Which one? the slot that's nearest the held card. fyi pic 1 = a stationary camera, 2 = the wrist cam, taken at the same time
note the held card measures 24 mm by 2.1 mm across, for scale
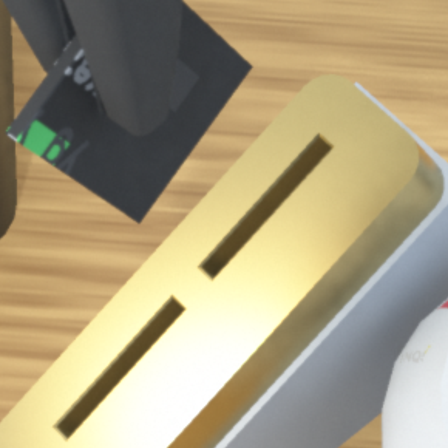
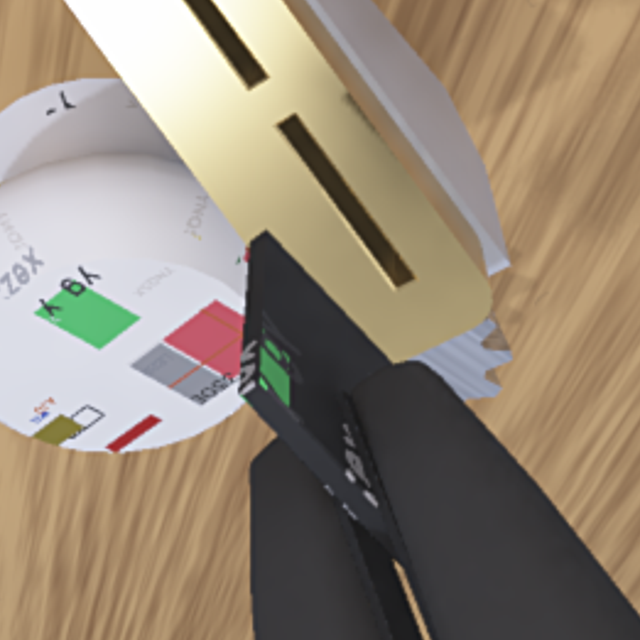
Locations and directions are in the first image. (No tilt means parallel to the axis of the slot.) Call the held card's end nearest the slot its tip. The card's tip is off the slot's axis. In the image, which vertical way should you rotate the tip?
Up
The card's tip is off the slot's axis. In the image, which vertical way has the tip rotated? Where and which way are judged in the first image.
Down
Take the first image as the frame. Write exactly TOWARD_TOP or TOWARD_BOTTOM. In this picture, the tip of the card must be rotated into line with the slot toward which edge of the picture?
TOWARD_TOP
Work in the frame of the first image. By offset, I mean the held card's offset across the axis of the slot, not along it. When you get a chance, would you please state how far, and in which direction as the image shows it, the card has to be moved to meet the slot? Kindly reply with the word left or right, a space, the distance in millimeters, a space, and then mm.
left 1 mm
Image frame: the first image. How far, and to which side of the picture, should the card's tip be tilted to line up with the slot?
2.9° to the left
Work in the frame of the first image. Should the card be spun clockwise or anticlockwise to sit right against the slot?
clockwise
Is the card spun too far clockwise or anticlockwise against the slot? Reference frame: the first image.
anticlockwise
